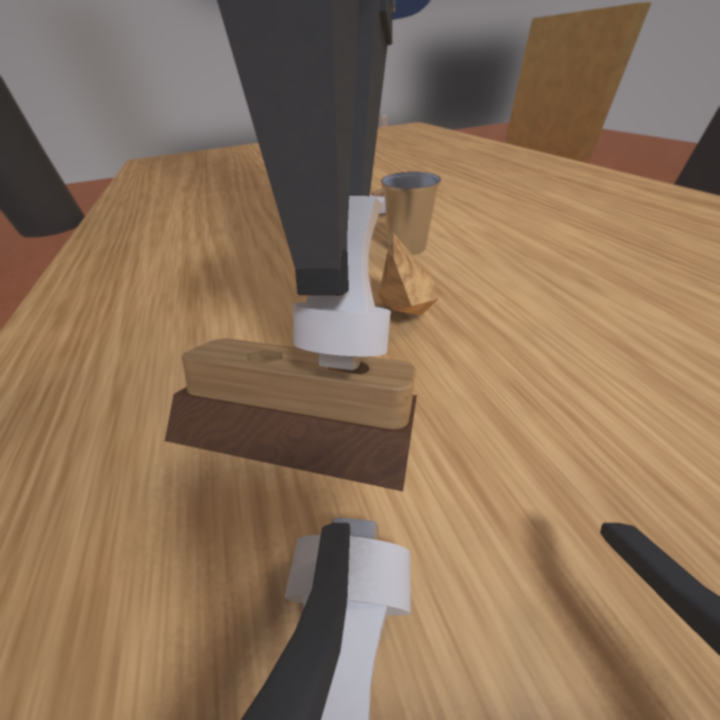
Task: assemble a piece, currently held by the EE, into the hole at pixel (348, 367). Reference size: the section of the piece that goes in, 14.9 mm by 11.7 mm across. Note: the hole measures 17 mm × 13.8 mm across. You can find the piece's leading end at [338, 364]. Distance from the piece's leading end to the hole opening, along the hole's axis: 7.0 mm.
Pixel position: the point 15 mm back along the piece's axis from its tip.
[340, 323]
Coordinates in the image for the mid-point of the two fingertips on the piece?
[333, 288]
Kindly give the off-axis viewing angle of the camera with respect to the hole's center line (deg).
67
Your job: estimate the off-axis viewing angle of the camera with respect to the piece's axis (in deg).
71
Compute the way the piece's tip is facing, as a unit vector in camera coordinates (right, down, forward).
[-0.05, 0.95, 0.31]
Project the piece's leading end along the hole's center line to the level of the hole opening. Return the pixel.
[338, 382]
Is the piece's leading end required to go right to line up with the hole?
Yes
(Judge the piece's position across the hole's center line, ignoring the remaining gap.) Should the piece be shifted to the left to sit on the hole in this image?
No
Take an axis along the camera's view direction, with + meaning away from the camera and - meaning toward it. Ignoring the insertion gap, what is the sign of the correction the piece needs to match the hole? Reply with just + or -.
+
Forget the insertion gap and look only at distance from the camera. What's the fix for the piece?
Move it away from the camera.
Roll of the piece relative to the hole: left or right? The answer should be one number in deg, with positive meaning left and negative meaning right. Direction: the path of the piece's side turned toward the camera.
-2
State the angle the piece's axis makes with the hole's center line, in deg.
3
